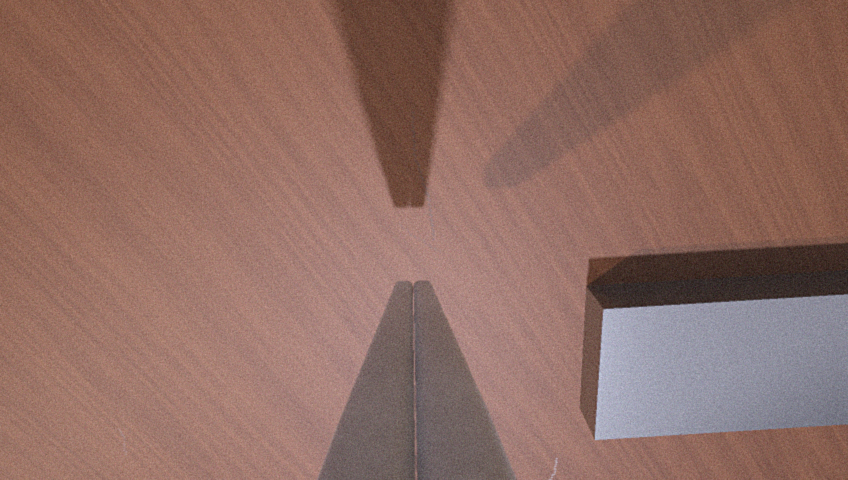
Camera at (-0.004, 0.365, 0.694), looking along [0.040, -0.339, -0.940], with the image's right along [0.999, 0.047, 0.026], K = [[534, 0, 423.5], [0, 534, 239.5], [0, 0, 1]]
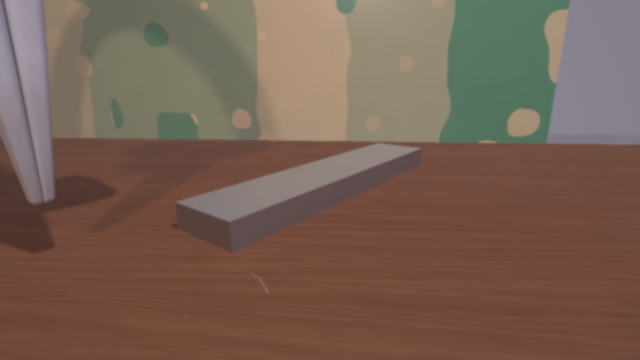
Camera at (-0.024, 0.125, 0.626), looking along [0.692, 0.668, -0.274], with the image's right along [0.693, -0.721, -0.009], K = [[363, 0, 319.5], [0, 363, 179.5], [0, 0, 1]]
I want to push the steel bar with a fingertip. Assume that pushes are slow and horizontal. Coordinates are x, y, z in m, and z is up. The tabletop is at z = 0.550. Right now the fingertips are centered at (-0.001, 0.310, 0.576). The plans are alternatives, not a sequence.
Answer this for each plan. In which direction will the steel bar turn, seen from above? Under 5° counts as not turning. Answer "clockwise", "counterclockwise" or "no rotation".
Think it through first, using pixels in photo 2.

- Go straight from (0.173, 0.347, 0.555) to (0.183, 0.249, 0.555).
Center of mass: (330, 178)
Path: (292, 165) to (400, 185)
Looking along the push, its line passes 0.021 m left of the center of mass.
Pushing on the left turns it clockwise.
Answer: clockwise

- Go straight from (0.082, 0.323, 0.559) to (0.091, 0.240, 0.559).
Center of mass: (330, 178)
Path: (208, 191) to (314, 223)
Looking along the push, its line passes 0.072 m right of the center of mass.
Pushing on the right turns it counterclockwise.
Answer: counterclockwise

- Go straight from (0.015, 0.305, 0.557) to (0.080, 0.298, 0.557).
Center of mass: (330, 178)
Path: (95, 235) to (228, 203)
The line of the push goes through the center of mass.
That leaves almost no lever to turn it.
Answer: no rotation

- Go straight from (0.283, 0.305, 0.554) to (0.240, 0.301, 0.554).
Center of mass: (330, 178)
Path: (405, 153) to (384, 161)
Looking along the push, its line passes 0.003 m right of the center of mass.
That leaves almost no lever to turn it.
Answer: no rotation

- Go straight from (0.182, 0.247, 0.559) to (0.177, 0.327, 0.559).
Center of mass: (330, 178)
Path: (402, 181) to (312, 164)
Looking along the push, its line passes 0.022 m right of the center of mass.
Pushing on the right turns it counterclockwise.
Answer: counterclockwise
